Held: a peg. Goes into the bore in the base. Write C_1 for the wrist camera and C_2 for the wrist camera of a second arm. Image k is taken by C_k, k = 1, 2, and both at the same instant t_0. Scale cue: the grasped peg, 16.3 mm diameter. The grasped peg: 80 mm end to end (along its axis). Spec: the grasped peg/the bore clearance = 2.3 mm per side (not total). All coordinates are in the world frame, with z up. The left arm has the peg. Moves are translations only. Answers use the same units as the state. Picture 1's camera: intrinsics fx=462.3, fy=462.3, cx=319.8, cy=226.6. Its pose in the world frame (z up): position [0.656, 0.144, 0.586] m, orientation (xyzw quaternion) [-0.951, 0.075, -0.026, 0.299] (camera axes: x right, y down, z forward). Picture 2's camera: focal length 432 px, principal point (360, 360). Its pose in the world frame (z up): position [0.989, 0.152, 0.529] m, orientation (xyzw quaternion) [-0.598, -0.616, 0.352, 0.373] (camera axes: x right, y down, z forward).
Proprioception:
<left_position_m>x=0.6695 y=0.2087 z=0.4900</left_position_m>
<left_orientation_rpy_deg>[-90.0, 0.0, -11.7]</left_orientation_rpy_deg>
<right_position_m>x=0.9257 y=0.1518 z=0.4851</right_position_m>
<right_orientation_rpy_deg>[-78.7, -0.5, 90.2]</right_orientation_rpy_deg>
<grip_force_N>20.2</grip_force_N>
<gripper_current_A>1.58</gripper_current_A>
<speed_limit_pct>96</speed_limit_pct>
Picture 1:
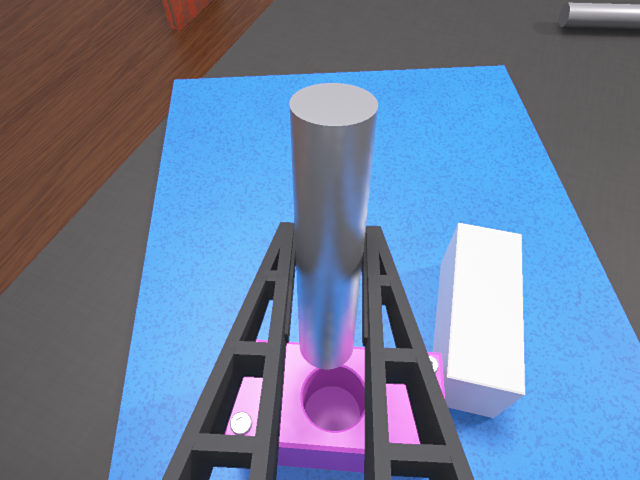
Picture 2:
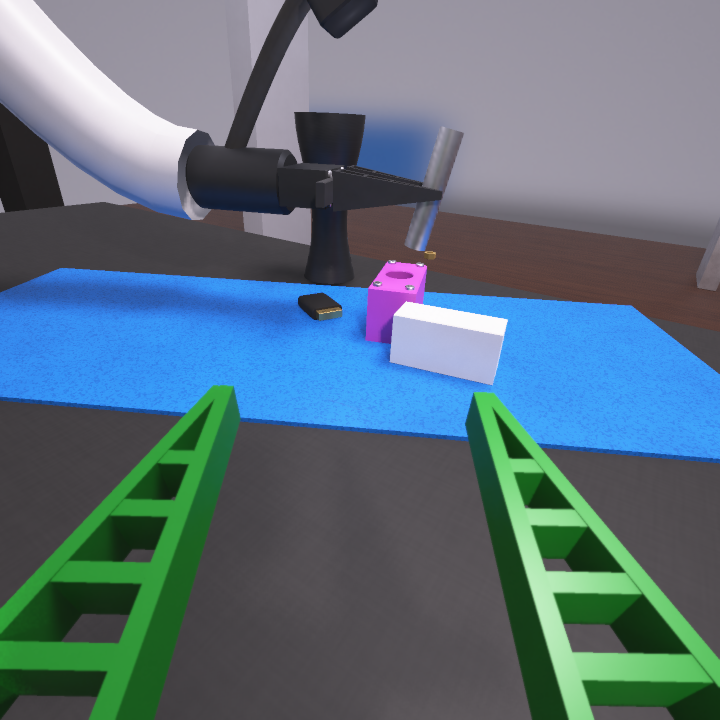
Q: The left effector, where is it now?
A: x=0.6695 y=0.2087 z=0.4900
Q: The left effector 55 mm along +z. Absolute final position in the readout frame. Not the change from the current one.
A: x=0.6695 y=0.2087 z=0.5450
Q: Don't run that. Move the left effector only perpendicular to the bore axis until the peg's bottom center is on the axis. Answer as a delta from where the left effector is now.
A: x=0.0012 y=-0.0099 z=0.0000
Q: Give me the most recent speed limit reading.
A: 96%
